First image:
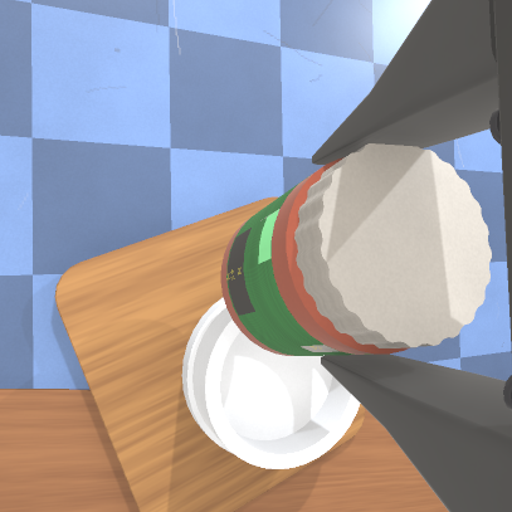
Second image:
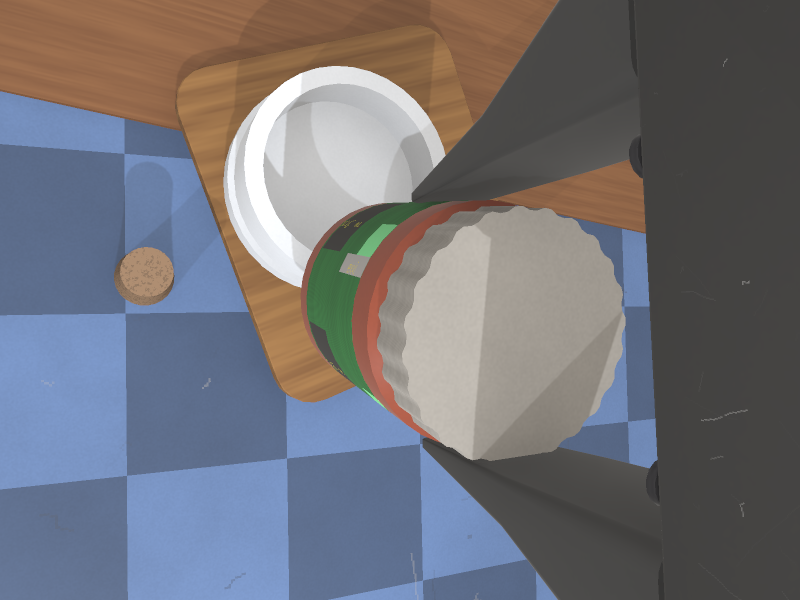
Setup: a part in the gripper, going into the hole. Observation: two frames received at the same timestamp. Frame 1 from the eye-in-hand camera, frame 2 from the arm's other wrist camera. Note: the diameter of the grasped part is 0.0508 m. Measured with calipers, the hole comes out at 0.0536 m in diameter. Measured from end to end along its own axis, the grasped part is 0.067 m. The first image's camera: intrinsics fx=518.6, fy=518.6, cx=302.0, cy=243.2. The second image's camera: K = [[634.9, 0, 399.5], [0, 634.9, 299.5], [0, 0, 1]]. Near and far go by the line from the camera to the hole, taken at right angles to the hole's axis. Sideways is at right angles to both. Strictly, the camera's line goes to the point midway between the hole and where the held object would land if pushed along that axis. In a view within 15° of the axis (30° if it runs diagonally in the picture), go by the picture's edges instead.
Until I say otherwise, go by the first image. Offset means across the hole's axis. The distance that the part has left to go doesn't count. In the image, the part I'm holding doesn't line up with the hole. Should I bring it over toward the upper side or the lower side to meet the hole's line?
lower

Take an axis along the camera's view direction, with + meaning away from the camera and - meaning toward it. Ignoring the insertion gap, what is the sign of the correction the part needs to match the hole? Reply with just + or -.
+

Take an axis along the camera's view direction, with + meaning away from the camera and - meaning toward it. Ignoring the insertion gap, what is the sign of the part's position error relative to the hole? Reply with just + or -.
-

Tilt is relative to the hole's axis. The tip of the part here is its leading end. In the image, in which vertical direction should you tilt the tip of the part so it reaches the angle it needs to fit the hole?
Up

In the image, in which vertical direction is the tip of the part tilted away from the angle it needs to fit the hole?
Down
